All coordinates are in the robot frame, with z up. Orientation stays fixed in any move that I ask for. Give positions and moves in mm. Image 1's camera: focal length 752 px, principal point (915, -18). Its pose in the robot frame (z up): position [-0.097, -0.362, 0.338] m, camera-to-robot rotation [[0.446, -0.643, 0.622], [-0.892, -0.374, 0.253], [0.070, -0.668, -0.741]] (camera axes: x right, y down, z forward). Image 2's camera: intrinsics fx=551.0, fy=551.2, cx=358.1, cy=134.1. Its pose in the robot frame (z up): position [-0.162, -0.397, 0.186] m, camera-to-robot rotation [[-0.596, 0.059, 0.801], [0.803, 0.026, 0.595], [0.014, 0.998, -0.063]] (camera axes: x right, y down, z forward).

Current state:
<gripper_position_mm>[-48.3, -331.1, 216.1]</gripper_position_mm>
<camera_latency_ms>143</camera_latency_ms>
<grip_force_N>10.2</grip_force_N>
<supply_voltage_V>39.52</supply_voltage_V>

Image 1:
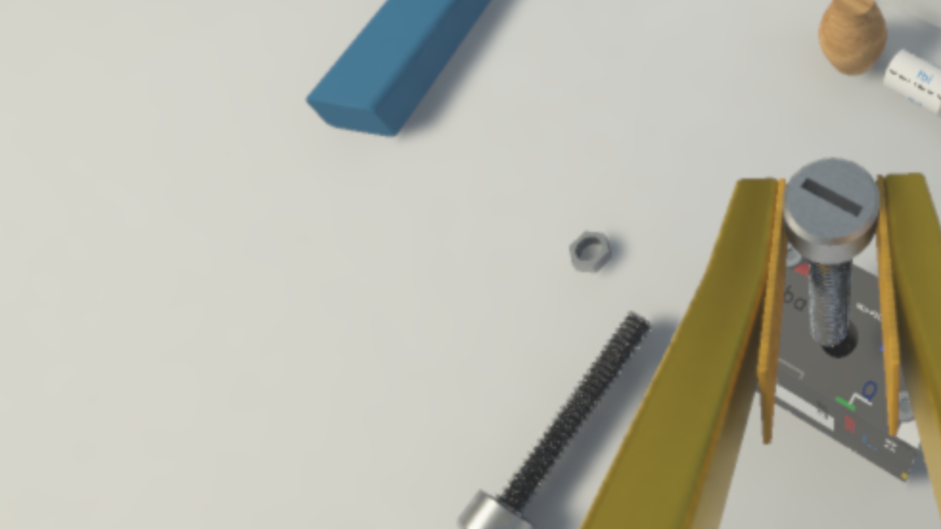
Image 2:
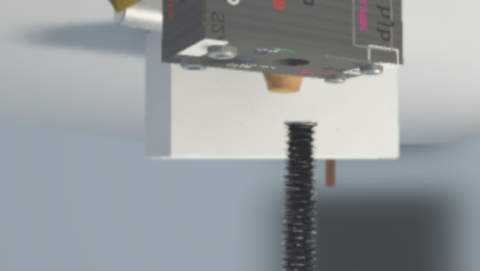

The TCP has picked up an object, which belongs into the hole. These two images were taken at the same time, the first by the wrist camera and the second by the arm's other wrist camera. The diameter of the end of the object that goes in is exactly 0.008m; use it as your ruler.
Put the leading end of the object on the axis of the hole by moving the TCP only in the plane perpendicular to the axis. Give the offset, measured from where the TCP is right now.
[2.9, -0.7, 0.0]
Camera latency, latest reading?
143 ms
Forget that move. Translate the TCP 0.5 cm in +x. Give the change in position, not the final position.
[5.0, 0.0, 0.0]
